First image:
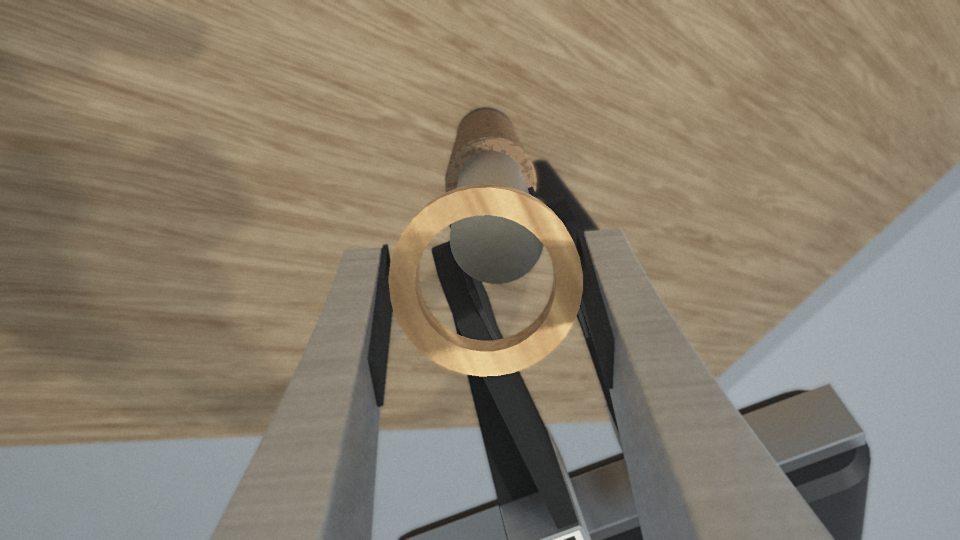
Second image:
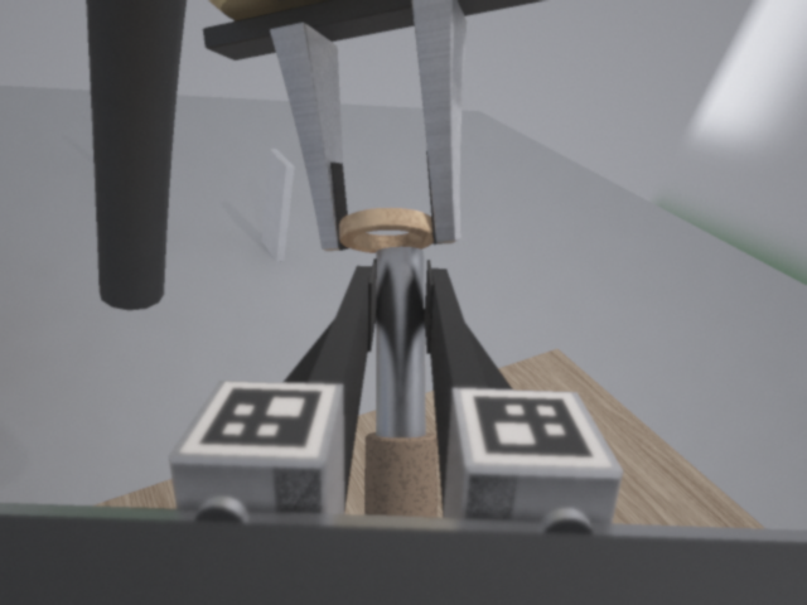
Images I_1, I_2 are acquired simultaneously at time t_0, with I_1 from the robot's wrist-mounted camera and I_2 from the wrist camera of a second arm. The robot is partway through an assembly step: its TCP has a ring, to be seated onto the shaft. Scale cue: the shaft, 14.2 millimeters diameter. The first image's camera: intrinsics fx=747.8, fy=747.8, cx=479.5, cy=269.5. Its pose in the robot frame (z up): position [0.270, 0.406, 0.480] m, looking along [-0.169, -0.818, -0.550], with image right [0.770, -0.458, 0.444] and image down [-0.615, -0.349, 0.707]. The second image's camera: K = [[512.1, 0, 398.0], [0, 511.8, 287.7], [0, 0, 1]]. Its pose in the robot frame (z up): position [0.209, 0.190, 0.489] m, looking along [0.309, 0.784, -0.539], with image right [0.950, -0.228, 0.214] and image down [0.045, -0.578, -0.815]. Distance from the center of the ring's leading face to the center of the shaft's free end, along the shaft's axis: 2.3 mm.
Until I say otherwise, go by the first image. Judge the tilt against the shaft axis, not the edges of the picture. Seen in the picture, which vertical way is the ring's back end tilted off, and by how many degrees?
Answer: Up, 3°
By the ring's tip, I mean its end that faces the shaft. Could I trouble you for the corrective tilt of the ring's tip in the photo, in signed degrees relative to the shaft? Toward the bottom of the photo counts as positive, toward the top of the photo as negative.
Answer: -3°
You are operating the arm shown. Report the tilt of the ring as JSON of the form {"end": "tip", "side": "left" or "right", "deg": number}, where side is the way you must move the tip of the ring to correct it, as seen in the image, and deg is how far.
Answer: {"end": "tip", "side": "left", "deg": 2}
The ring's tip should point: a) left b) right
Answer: a
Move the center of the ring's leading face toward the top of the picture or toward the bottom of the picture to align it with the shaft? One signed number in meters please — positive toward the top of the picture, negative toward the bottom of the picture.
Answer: 0.0052
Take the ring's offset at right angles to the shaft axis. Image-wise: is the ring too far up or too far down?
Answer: Too far down
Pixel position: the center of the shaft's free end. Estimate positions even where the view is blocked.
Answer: (497, 238)
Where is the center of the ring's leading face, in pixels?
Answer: (486, 276)
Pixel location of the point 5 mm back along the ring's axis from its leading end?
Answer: (485, 284)
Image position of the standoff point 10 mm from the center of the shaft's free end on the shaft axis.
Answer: (498, 255)
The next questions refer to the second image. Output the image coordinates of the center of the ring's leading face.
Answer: (388, 241)
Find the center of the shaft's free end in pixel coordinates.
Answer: (400, 252)
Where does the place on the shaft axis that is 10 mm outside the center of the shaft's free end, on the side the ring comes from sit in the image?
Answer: (399, 219)
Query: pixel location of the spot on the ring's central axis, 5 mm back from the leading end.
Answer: (387, 224)
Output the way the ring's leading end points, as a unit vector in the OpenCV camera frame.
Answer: [0.02, 0.98, -0.21]
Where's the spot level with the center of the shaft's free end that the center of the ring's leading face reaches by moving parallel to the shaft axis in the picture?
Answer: (388, 249)
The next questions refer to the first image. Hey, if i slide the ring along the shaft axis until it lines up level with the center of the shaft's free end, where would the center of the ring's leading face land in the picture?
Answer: (485, 272)
